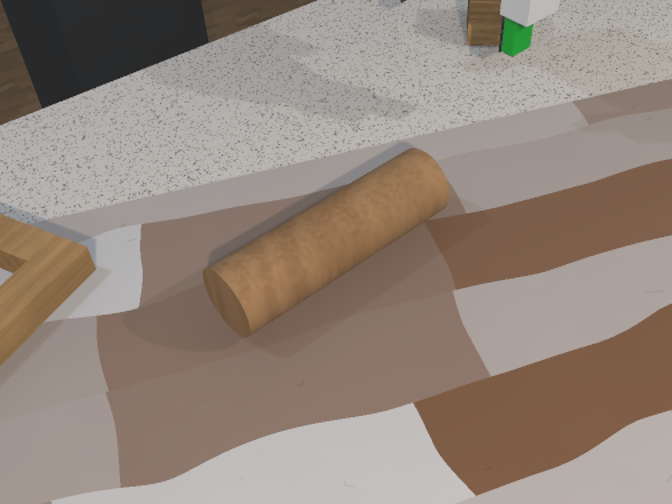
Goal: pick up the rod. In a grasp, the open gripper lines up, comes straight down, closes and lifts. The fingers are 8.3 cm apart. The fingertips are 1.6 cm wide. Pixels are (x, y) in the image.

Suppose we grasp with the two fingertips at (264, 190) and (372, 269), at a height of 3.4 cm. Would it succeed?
No.
